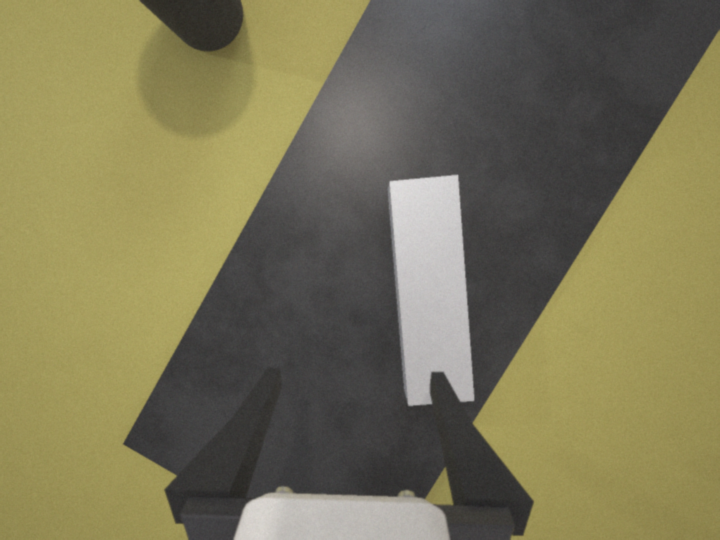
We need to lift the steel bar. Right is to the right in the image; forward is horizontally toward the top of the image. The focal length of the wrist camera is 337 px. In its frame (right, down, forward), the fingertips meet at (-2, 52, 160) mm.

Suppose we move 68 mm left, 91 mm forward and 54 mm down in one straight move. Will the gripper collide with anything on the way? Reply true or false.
false
